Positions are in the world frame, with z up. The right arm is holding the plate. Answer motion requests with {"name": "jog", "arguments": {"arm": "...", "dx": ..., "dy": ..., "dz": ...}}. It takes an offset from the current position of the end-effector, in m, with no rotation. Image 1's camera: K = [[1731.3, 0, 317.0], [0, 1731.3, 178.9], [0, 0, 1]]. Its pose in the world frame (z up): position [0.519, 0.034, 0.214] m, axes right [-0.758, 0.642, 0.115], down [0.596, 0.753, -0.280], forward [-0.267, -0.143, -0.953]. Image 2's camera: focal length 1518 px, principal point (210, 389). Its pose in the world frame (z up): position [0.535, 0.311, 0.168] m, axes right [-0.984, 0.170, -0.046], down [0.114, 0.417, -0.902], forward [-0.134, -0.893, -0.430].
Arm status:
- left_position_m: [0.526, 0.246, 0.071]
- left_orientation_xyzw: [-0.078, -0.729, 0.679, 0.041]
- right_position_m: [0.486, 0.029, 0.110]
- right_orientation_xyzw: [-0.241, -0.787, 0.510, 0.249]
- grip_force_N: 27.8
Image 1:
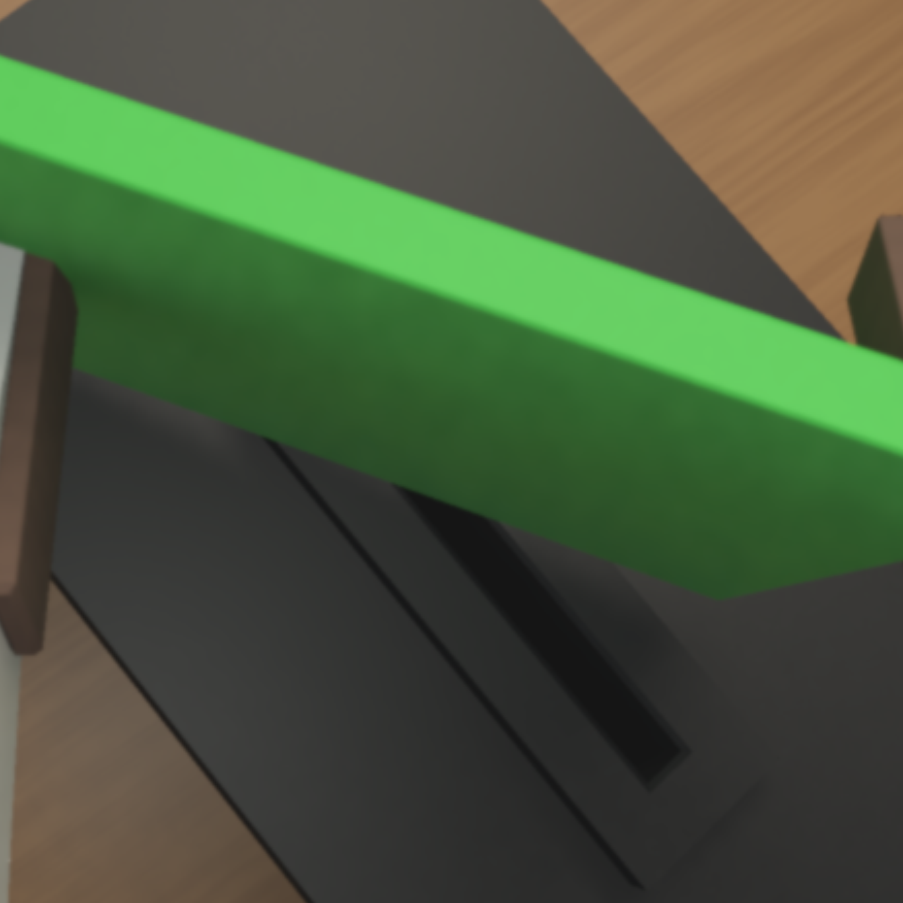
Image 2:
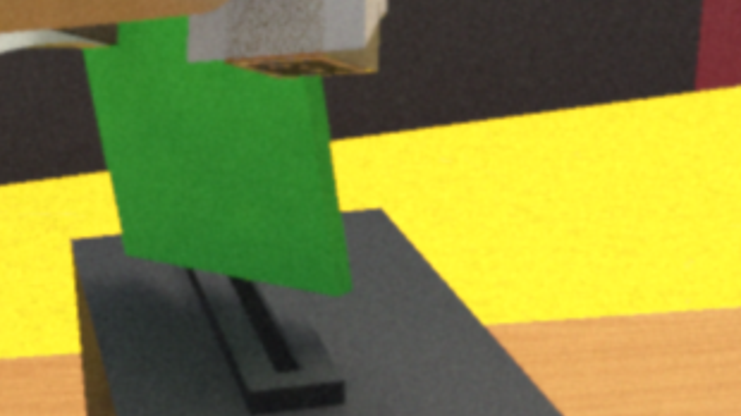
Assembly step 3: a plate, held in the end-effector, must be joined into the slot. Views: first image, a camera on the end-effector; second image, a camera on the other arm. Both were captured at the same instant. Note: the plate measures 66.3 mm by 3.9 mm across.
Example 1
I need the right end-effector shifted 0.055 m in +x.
{"name": "jog", "arguments": {"arm": "right", "dx": 0.055, "dy": 0.000, "dz": 0.000}}

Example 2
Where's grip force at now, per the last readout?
27.8 N
